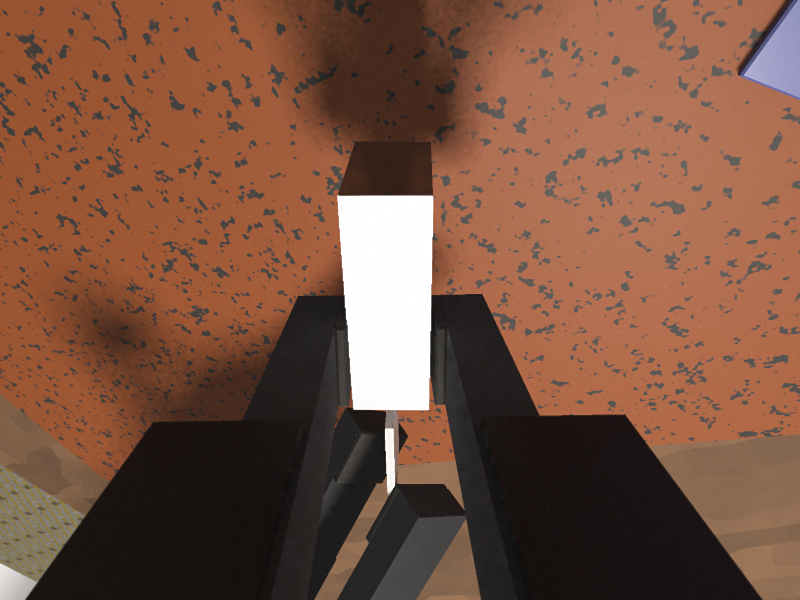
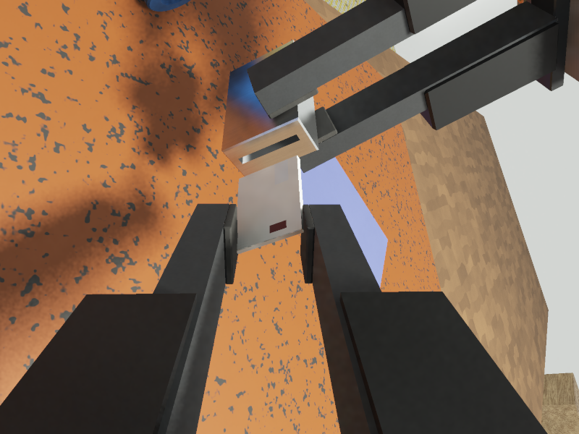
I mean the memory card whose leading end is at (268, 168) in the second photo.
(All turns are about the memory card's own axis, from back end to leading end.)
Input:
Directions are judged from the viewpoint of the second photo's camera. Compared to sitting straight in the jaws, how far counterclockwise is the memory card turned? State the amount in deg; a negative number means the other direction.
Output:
+30
